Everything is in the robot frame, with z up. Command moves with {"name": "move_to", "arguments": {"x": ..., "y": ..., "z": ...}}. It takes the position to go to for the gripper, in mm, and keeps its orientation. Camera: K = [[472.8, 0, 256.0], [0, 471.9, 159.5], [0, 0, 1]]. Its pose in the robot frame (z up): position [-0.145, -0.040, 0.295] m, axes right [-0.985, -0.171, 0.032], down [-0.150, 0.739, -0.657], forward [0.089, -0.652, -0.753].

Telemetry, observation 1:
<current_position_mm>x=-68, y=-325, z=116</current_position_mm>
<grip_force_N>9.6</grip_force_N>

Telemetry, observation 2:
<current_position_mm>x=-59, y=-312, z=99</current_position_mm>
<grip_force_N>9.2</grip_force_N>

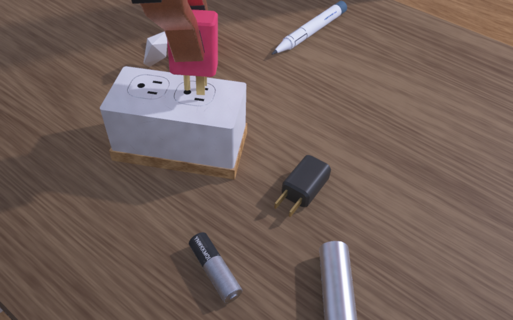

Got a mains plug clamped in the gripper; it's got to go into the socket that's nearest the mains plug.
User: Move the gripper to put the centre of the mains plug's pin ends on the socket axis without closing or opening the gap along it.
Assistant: {"name": "move_to", "arguments": {"x": -59, "y": -312, "z": 99}}
